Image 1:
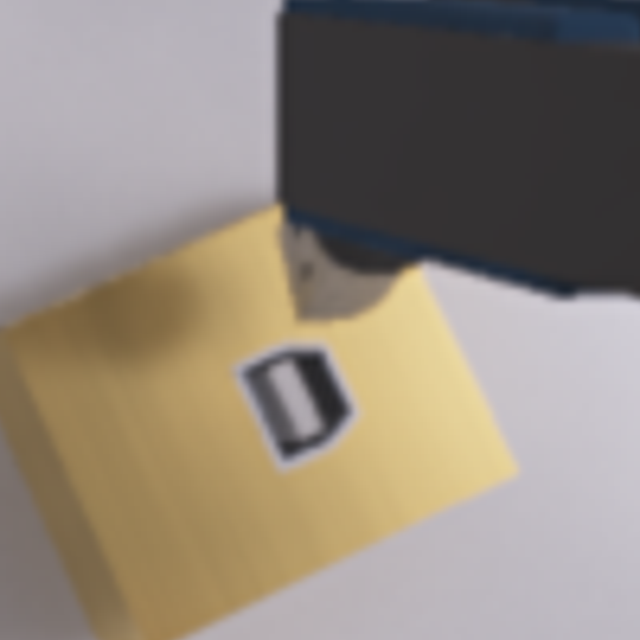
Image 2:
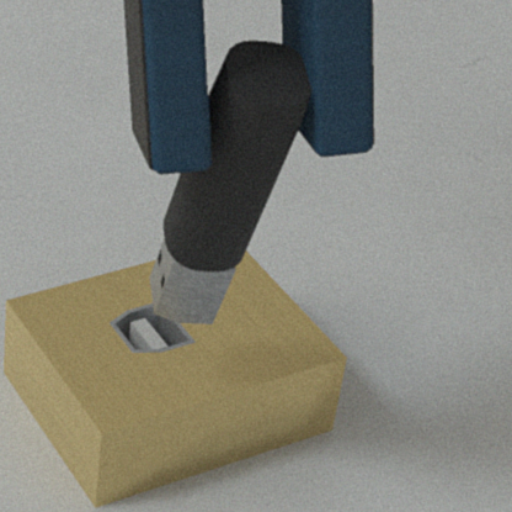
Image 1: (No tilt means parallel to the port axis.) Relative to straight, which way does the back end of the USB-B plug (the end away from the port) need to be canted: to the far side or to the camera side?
Far side

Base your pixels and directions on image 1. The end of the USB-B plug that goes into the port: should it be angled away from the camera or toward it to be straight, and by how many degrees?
Toward the camera, 3.3°

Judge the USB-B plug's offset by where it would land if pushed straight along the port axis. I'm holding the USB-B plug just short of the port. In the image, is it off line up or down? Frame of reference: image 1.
up

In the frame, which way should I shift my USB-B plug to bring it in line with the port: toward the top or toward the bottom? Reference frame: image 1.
bottom

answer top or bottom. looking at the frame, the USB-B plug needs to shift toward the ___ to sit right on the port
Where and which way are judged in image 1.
bottom

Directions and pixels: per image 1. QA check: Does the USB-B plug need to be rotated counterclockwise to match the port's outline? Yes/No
Yes

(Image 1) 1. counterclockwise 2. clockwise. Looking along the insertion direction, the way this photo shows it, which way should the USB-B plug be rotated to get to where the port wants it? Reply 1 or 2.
1

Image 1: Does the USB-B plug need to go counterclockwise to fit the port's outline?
Yes

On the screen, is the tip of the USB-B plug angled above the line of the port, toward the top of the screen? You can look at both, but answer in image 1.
No

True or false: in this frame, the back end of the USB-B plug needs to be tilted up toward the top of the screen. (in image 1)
False

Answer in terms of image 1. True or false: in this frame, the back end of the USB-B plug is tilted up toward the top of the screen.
True
